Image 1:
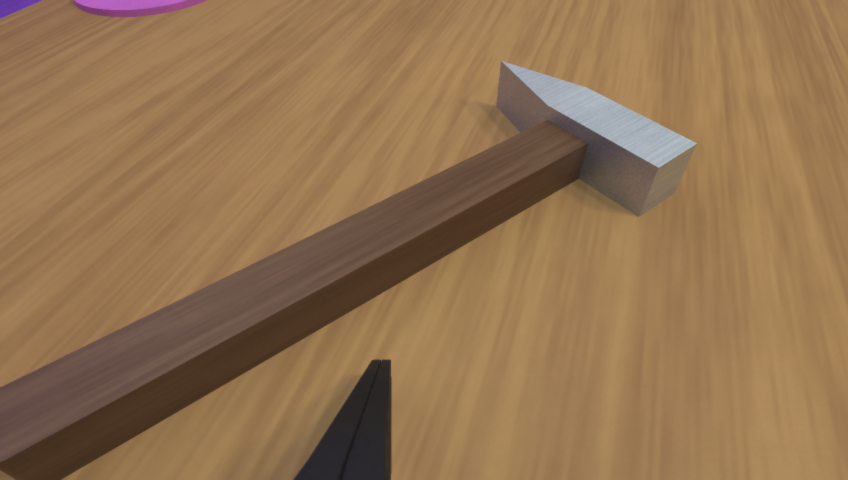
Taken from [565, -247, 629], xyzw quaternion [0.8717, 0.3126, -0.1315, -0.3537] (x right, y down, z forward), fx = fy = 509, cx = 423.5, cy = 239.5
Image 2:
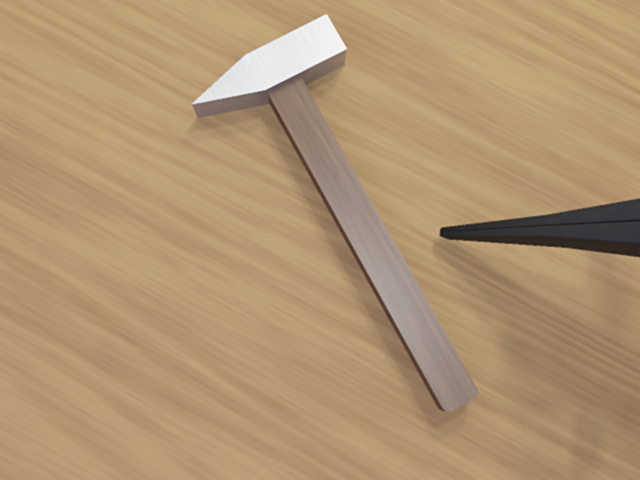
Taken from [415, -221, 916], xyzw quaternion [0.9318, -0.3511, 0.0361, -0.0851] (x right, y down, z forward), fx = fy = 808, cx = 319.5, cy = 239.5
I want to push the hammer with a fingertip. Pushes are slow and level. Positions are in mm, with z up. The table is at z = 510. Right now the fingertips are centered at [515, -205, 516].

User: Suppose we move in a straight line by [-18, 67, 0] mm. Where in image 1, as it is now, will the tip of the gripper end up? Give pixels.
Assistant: [478, 202]

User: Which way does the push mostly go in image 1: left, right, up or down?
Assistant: up

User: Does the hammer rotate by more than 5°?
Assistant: Yes.
